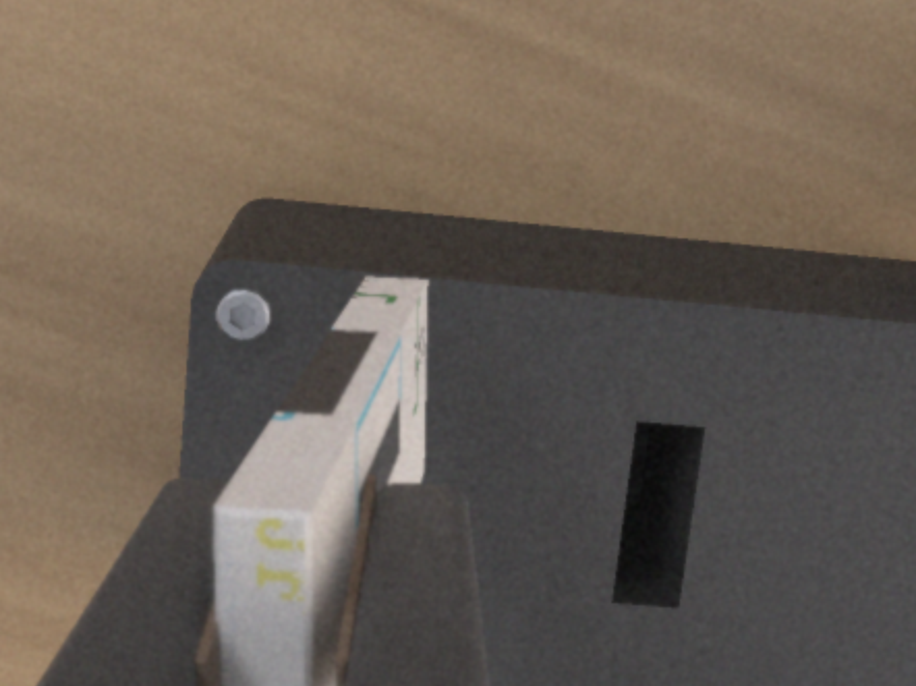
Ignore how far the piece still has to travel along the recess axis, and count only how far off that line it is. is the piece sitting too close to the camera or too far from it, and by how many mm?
too close to the camera, 25.5 mm
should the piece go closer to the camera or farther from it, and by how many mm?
farther from the camera, 25.5 mm
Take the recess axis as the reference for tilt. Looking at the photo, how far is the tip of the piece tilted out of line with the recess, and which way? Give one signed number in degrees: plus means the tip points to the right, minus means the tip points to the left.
7.6°
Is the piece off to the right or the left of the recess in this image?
The left
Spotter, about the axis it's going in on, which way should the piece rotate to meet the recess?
Clockwise
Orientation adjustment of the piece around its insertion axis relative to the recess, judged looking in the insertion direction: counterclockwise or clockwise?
clockwise
